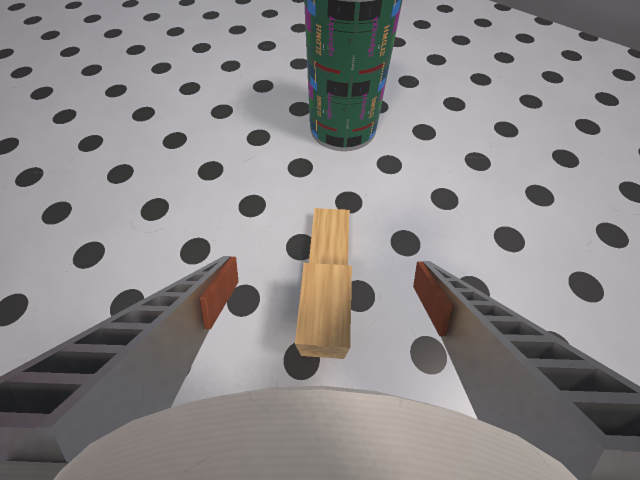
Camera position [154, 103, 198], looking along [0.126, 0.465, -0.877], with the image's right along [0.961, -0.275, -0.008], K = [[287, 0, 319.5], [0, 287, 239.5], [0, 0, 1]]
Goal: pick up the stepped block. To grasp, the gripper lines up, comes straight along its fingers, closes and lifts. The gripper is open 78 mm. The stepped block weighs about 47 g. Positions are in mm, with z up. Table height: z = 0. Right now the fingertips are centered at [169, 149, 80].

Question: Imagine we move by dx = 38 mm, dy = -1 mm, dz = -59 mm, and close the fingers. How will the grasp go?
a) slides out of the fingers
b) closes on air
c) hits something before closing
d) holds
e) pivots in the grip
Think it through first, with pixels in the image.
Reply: Open fingertips: [321, 291] and [444, 295]
Their height above the table: 21 mm
Way in: a finger hits the stepped block at [318, 345].
Answer: c

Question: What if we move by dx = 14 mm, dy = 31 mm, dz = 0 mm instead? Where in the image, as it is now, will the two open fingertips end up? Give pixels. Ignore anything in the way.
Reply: [256, 206] and [413, 209]

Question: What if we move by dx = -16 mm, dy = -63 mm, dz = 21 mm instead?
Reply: [191, 460] and [482, 472]

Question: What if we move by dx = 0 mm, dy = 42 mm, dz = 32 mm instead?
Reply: [203, 148] and [392, 151]

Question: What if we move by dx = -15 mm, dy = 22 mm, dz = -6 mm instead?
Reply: [204, 242] and [364, 245]

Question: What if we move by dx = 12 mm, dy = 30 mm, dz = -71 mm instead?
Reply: [274, 267] and [383, 270]

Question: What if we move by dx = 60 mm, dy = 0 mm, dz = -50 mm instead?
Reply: [354, 276] and [480, 279]

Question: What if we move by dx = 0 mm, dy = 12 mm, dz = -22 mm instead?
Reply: [245, 265] and [392, 269]
